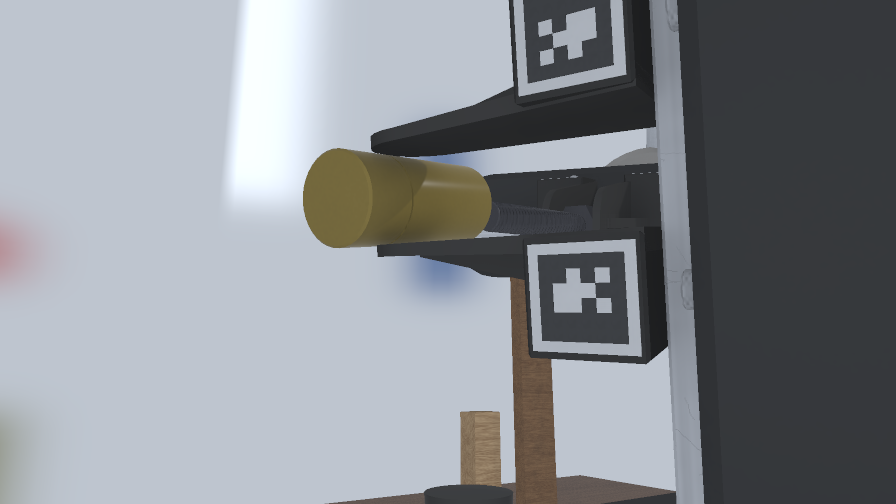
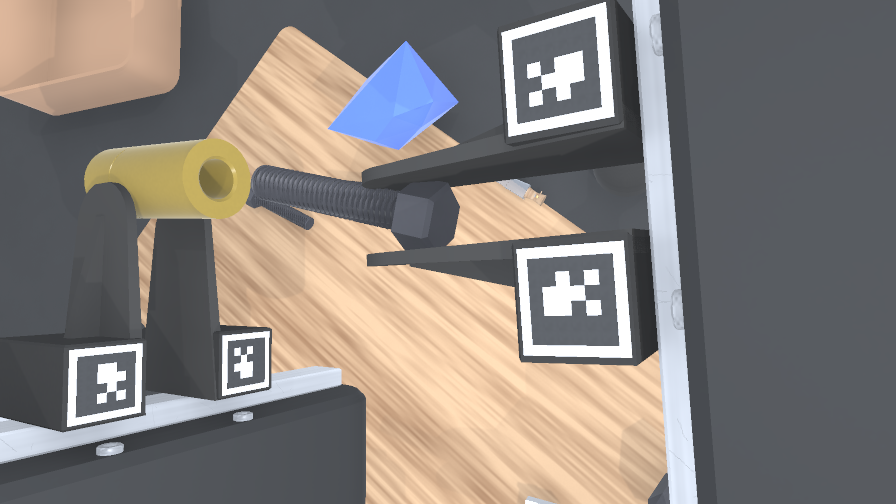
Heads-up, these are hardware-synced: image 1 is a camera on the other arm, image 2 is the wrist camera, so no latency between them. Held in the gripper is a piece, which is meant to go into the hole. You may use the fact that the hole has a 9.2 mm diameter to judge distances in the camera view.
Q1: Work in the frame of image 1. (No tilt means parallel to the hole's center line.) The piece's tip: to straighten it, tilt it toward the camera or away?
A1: Toward, by 10.6°.
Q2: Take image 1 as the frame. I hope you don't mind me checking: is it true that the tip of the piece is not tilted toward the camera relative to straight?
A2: Yes
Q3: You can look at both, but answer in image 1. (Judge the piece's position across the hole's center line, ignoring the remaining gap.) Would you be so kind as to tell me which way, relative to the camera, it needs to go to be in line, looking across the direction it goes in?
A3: Away from the camera
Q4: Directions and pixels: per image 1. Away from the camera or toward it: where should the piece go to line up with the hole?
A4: Away from it
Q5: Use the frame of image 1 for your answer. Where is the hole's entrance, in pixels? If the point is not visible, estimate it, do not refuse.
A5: (458, 204)
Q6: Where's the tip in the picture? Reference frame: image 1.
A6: (487, 216)
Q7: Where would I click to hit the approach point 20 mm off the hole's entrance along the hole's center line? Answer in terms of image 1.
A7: (501, 206)
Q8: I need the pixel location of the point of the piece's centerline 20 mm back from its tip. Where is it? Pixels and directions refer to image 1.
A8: (535, 221)
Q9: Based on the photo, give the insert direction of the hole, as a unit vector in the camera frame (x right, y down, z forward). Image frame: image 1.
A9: [-0.58, 0.04, -0.81]
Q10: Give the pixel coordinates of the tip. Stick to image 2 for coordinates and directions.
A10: (263, 182)
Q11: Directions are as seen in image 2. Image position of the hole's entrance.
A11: (218, 178)
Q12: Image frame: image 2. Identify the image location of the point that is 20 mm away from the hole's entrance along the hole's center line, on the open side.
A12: (280, 175)
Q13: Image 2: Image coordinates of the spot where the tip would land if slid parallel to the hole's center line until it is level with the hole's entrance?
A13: (228, 183)
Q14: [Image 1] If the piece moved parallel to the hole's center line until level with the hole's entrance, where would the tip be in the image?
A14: (461, 215)
